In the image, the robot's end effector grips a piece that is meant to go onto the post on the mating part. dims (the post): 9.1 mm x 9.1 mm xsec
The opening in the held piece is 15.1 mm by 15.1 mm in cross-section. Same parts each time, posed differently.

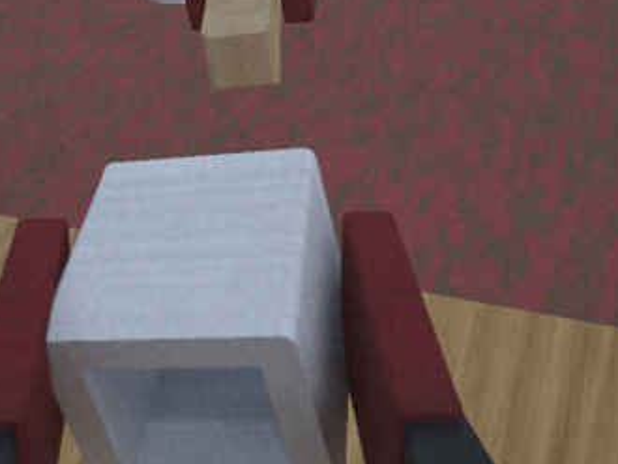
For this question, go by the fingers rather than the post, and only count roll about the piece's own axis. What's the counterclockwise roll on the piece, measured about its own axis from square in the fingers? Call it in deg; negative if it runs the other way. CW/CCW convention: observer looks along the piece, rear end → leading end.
13
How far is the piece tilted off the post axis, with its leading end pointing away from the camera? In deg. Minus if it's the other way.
-5
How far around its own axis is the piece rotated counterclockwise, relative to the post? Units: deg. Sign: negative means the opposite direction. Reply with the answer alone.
4
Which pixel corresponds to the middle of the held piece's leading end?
(230, 236)
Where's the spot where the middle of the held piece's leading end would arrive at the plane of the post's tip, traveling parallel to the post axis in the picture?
(242, 84)

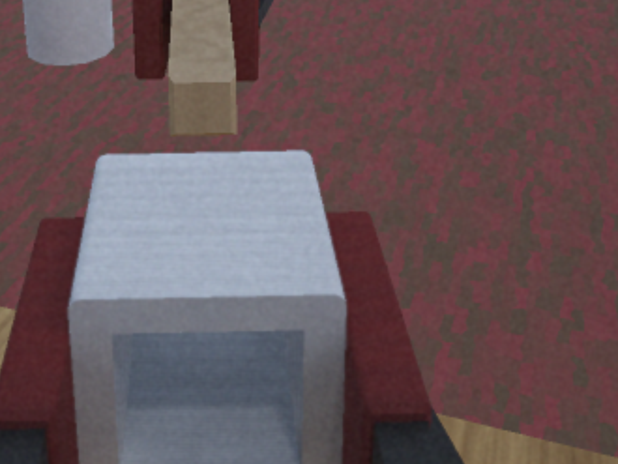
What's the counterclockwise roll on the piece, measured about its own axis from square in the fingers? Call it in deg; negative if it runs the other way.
0
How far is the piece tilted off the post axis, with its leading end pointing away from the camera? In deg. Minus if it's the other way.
0
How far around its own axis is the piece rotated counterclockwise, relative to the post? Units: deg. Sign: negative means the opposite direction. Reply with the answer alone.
0
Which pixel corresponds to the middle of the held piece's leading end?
(205, 244)
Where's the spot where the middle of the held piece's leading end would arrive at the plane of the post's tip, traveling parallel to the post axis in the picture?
(202, 108)

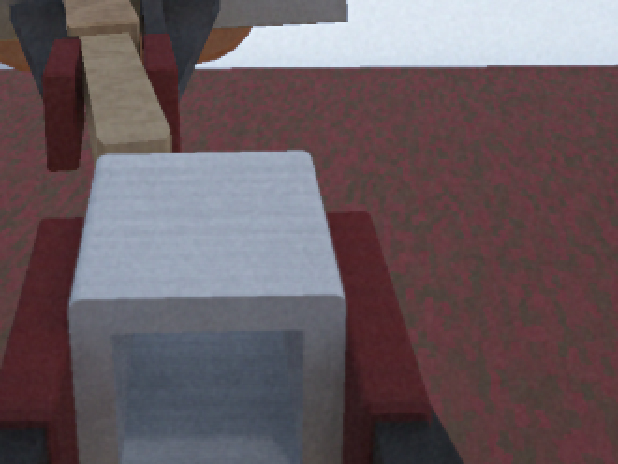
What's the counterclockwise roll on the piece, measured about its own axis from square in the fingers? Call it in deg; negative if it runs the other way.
0
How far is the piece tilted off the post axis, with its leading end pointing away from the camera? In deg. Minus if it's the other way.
-8
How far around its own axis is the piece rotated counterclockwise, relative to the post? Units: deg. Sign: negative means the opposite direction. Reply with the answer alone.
0
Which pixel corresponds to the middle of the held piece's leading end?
(205, 244)
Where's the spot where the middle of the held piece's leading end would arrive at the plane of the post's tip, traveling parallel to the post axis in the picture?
(179, 176)

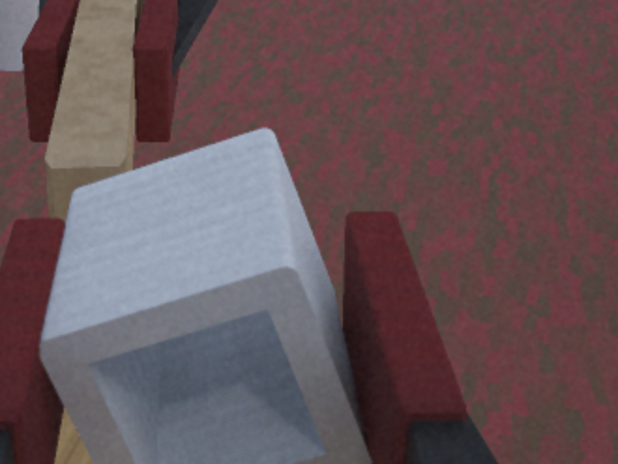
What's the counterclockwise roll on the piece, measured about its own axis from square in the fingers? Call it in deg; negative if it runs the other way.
19
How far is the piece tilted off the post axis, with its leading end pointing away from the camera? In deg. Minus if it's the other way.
1
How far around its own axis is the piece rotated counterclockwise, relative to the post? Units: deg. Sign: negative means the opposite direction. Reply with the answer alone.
19
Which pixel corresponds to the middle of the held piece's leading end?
(205, 244)
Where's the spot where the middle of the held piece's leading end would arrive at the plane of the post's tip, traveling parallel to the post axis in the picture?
(201, 192)

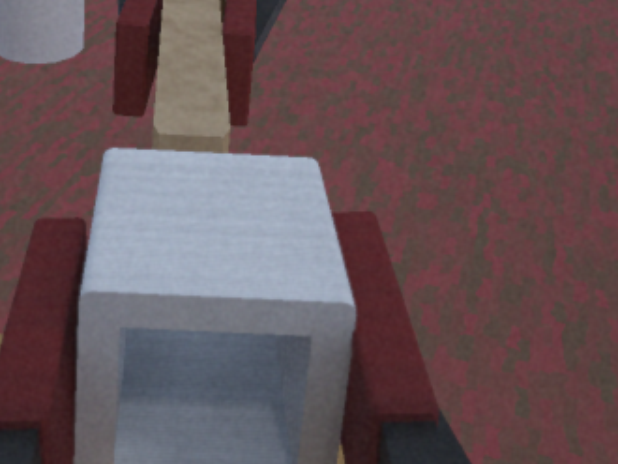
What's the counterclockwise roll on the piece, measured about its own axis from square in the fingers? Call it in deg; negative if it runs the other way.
-5
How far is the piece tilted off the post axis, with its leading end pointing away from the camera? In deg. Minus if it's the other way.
0
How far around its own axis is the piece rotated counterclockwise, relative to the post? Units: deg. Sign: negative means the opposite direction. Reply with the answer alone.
0
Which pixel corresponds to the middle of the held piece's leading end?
(205, 244)
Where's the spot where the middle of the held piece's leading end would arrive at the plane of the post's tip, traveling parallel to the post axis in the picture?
(203, 167)

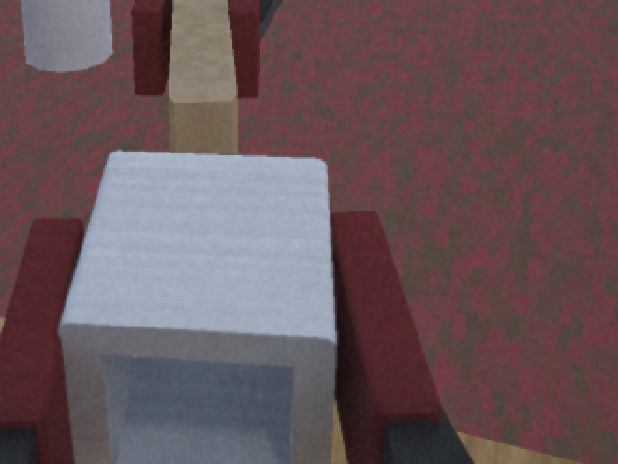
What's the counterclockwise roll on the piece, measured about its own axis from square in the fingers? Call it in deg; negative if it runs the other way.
0
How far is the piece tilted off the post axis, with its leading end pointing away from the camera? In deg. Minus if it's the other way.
-7
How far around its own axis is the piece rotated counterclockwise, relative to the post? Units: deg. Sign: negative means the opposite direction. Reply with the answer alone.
0
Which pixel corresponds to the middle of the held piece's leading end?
(218, 238)
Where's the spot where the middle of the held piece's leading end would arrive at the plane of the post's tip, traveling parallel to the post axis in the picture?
(212, 112)

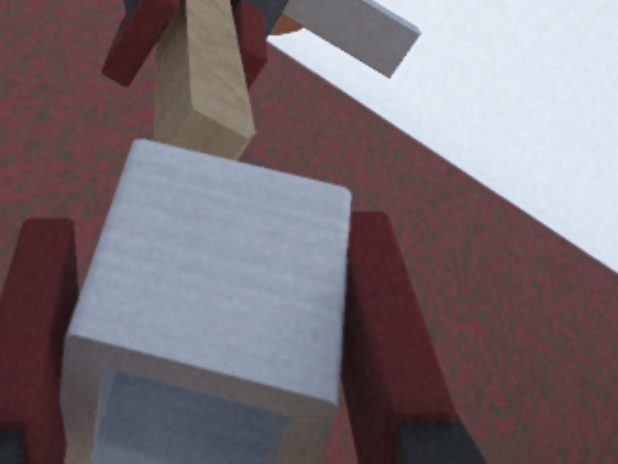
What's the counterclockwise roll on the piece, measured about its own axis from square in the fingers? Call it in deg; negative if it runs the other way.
-9
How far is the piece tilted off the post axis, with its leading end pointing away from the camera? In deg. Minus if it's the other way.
-17
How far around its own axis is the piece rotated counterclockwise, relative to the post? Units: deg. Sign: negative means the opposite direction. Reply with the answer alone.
22
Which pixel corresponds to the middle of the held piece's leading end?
(225, 233)
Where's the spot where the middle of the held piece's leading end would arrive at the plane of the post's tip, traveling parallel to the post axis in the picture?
(217, 153)
